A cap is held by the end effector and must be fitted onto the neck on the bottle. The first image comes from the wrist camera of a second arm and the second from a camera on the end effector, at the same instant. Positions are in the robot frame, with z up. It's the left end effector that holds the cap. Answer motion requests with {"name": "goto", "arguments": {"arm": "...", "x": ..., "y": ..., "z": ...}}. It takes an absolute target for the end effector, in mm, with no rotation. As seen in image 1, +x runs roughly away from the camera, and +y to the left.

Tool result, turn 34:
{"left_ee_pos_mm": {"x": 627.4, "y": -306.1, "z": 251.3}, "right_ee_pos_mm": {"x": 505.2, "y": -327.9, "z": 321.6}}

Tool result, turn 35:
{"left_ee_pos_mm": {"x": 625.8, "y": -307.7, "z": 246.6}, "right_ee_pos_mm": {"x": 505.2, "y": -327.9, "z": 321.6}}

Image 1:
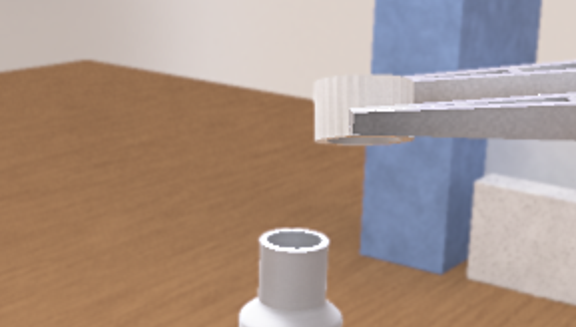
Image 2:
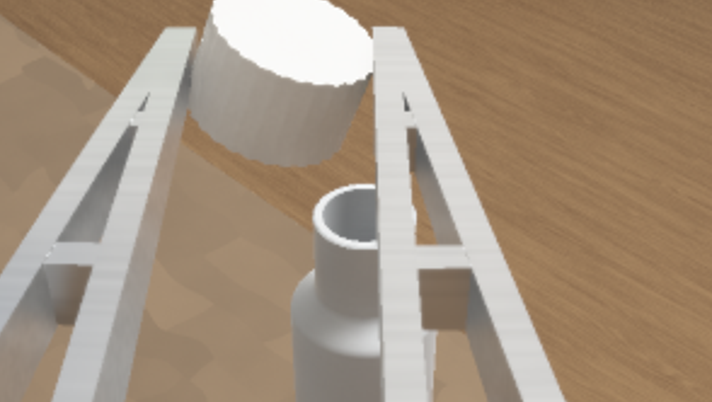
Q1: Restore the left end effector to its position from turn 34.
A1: {"name": "goto", "arguments": {"arm": "left", "x": 627.4, "y": -306.1, "z": 251.3}}
